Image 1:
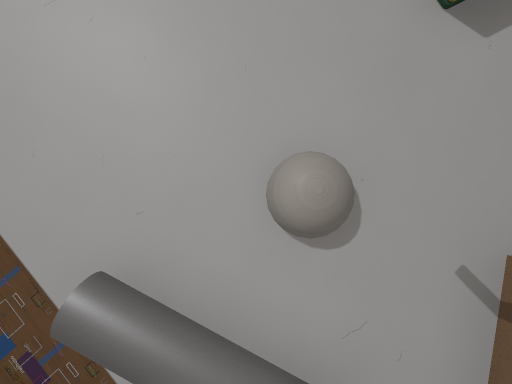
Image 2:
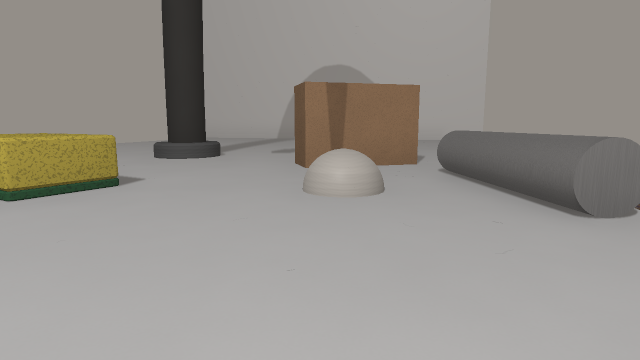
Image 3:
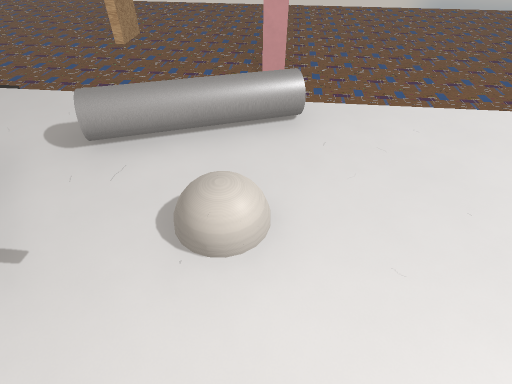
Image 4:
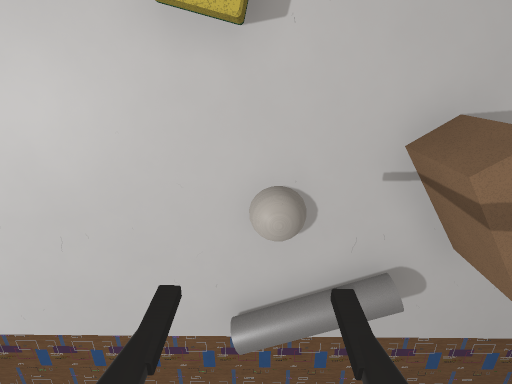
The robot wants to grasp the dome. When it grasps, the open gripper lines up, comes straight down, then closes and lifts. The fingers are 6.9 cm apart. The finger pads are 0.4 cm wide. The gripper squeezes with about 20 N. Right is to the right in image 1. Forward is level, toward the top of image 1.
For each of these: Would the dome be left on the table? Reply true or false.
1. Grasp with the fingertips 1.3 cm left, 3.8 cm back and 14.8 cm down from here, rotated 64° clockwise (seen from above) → false
